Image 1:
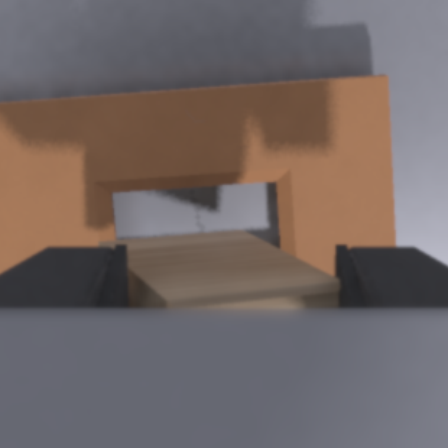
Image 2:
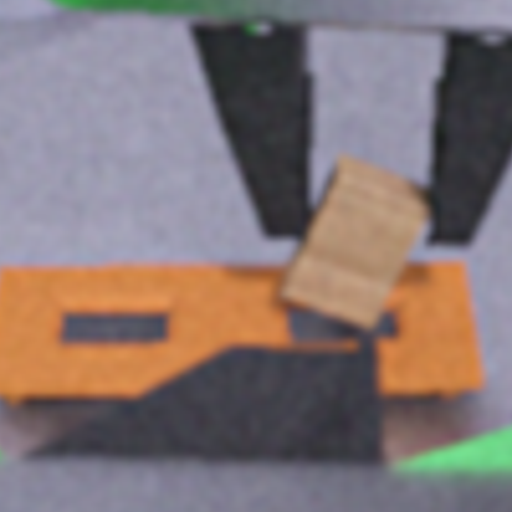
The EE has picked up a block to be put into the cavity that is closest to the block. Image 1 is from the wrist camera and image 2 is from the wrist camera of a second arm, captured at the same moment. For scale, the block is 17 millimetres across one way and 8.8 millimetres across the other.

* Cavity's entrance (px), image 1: (196, 237)
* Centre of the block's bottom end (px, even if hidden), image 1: (170, 271)
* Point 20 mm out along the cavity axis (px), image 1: (187, 286)
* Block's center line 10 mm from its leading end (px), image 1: (199, 293)
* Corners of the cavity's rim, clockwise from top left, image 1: (109, 195), (276, 183), (283, 278), (118, 290)
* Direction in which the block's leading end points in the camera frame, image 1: [-0.36, -0.12, 0.93]
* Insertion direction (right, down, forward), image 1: [0.01, -0.17, 0.99]
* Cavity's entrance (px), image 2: (343, 317)
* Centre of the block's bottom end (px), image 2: (327, 300)
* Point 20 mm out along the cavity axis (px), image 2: (344, 223)
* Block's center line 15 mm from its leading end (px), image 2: (359, 233)
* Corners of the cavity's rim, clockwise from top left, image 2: (287, 299), (396, 298), (400, 335), (288, 337)
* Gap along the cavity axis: 5.5 mm
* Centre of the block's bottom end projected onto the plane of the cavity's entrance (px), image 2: (327, 325)
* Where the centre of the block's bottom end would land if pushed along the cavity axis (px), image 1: (173, 259)
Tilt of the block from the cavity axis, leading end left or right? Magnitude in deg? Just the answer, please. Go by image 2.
Left, 21.7°
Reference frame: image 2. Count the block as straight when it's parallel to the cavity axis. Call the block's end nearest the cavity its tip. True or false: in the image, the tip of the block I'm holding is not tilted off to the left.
False
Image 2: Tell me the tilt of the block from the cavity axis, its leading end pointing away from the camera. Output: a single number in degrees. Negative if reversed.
-1.3
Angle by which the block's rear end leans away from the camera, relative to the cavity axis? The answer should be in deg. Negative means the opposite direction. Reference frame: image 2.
1.3
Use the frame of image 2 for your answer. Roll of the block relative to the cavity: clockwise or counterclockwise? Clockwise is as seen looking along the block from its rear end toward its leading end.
Clockwise
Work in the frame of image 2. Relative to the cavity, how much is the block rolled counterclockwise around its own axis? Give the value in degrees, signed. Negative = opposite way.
-4.2
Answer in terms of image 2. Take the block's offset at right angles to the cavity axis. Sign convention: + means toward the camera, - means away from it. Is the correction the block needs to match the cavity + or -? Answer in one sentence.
The correction is -.
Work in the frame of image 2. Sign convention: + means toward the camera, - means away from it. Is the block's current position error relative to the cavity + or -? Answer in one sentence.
The error is +.
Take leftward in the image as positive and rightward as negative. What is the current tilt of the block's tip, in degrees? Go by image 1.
20.7°
